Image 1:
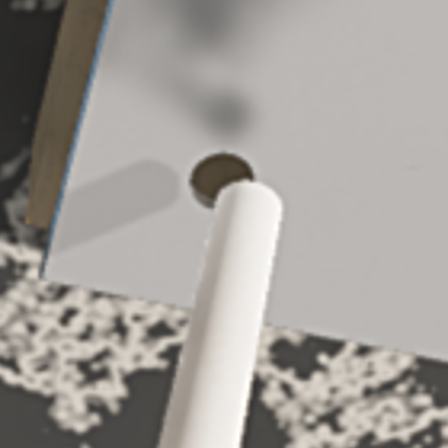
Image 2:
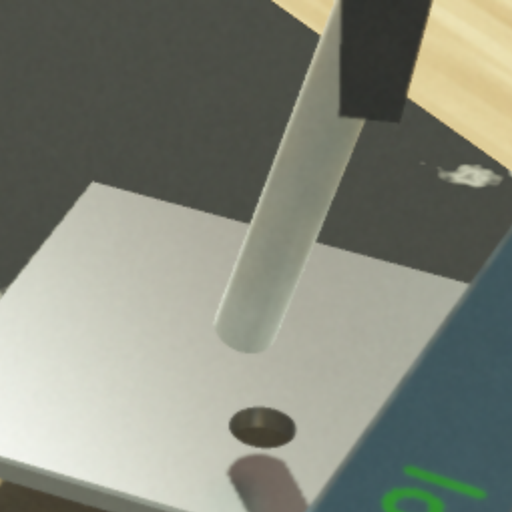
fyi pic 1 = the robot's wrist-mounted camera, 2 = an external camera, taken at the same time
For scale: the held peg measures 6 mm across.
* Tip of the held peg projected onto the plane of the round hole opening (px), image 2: (235, 412)
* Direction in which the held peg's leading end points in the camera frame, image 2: [-0.24, 0.51, 0.83]
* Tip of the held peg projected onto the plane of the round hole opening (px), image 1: (240, 156)
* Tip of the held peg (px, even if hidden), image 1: (249, 201)
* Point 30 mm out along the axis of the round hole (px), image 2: (291, 157)
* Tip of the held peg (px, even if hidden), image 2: (243, 333)
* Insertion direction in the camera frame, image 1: [-0.02, -0.50, 0.87]
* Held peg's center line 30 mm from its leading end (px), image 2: (331, 110)

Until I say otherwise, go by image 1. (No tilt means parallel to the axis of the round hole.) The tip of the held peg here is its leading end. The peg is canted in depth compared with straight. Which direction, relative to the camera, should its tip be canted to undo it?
Away from the camera

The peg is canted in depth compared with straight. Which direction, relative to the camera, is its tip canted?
Toward the camera

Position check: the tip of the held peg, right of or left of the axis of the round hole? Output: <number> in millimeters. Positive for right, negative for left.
2
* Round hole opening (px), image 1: (221, 181)

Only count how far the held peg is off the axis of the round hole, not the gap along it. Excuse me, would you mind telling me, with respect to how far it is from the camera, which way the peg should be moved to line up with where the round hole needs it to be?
Farther from the camera

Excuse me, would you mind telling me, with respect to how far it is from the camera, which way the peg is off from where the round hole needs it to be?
Too near the camera

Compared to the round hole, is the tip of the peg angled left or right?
Right.

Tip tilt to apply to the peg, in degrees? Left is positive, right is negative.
+15°
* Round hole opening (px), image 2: (262, 427)
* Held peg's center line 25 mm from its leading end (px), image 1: (208, 398)
